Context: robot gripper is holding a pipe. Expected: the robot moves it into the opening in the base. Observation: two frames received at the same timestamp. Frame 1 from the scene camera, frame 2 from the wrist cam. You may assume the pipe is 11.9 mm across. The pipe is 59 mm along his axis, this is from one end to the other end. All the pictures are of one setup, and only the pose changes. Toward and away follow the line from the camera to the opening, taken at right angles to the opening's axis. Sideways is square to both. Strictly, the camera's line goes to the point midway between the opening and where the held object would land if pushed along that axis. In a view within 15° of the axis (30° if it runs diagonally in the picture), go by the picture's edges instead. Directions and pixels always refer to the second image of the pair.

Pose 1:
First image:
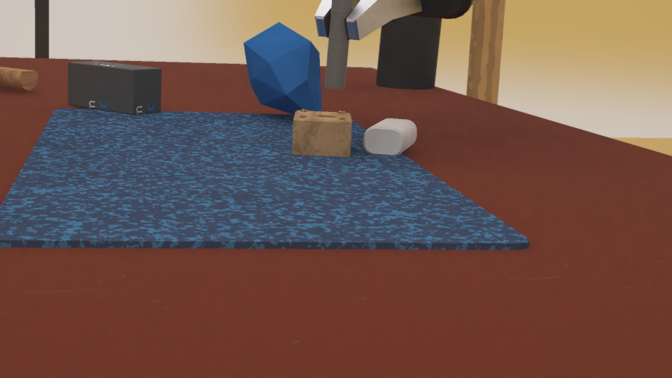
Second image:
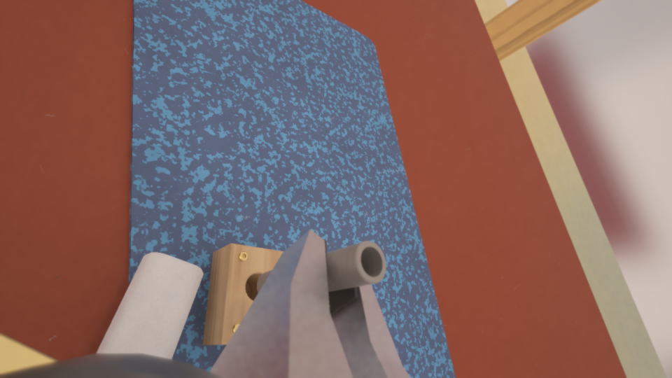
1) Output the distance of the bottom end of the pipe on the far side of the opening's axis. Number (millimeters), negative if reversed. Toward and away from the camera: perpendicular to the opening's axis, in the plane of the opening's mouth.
-4.0
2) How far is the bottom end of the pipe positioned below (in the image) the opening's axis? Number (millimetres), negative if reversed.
+0.9
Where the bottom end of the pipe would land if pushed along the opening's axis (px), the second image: (251, 291)
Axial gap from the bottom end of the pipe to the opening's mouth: 16.2 mm

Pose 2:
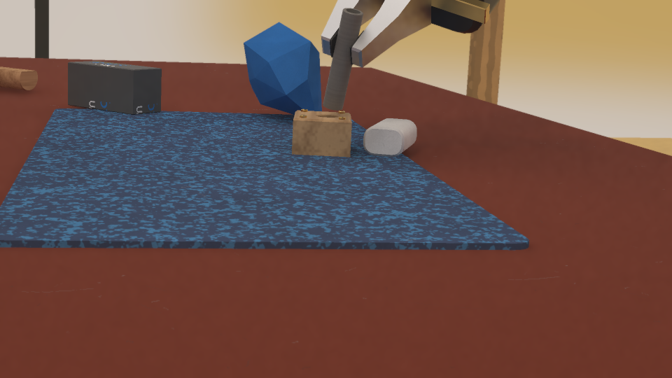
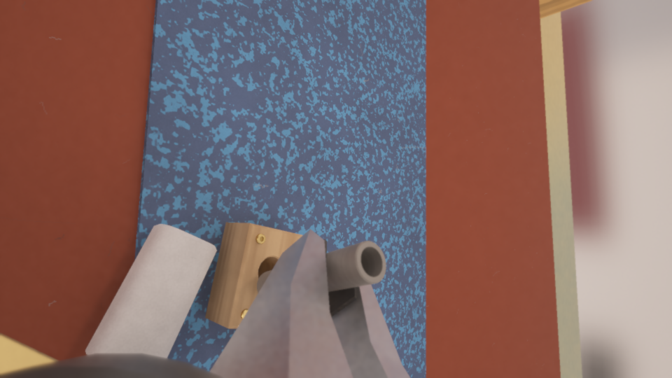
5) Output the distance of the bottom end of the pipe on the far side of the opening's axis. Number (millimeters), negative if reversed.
-2.5
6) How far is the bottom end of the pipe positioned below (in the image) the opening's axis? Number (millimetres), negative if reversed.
+5.7
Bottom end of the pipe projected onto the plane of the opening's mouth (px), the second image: (262, 284)
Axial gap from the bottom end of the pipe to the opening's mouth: 5.2 mm

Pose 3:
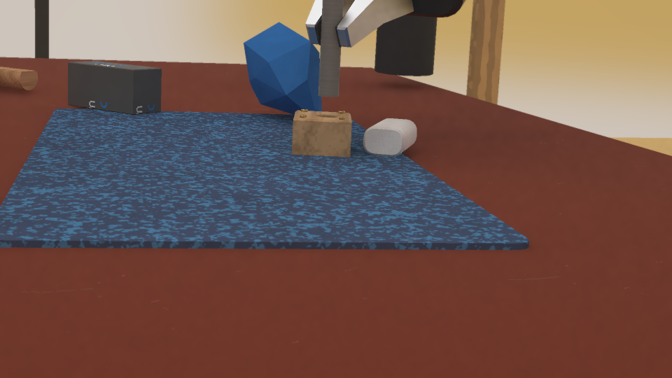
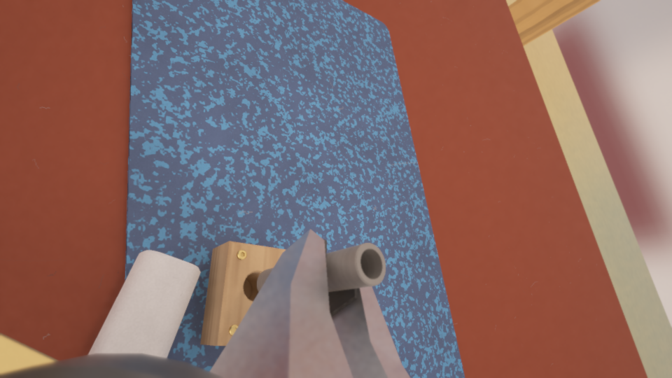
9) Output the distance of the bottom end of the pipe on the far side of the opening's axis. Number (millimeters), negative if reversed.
-0.2
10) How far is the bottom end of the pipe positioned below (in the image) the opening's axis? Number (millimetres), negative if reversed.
0.0
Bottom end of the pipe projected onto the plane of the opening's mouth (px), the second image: (257, 286)
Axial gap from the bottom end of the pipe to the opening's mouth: 11.8 mm

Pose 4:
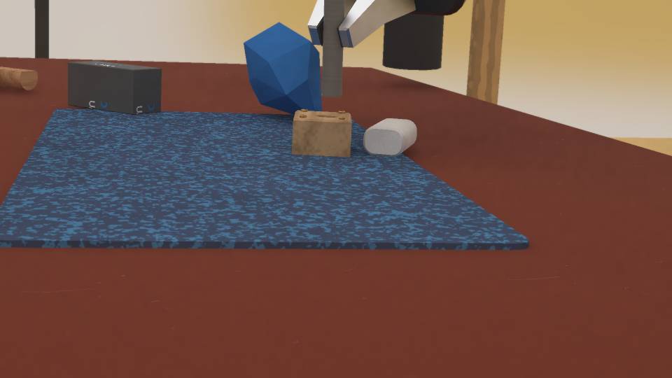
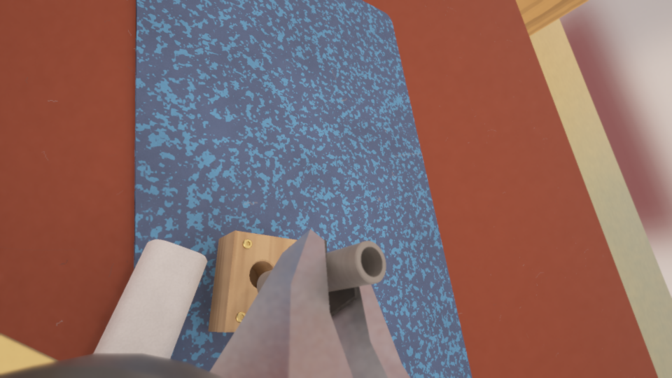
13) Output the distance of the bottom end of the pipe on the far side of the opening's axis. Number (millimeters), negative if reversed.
-3.3
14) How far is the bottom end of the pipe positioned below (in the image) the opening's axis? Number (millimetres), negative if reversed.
+5.0
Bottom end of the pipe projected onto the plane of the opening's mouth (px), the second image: (257, 288)
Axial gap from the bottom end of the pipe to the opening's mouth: 11.4 mm

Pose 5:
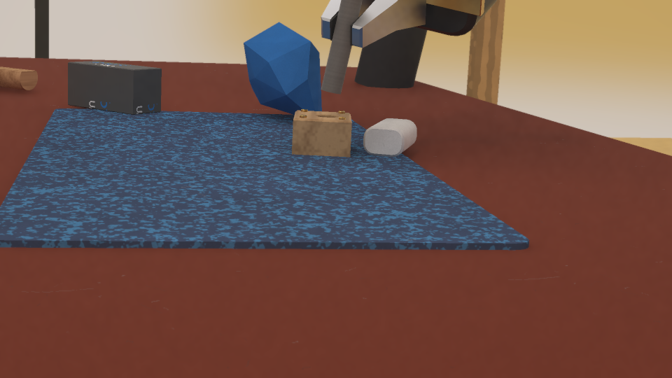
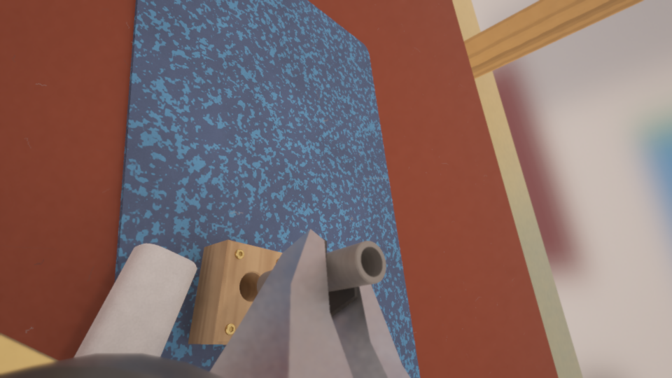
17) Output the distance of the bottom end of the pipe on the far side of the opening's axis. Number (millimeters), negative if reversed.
-1.7
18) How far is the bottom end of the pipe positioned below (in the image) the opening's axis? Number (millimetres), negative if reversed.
+0.8
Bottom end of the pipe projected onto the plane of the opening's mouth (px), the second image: (249, 289)
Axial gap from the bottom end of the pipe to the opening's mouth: 14.3 mm

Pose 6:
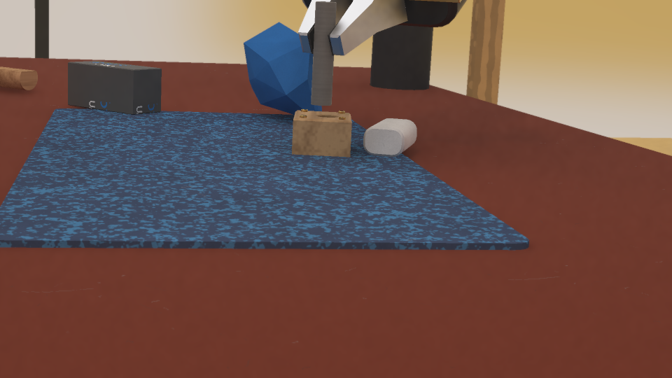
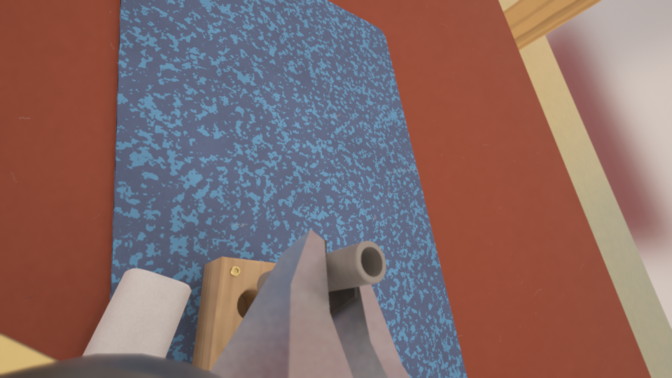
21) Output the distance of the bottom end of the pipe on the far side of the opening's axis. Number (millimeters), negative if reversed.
+5.2
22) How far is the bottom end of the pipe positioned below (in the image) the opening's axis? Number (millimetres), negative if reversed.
-5.6
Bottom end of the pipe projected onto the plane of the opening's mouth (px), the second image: (261, 288)
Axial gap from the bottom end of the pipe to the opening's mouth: 7.3 mm
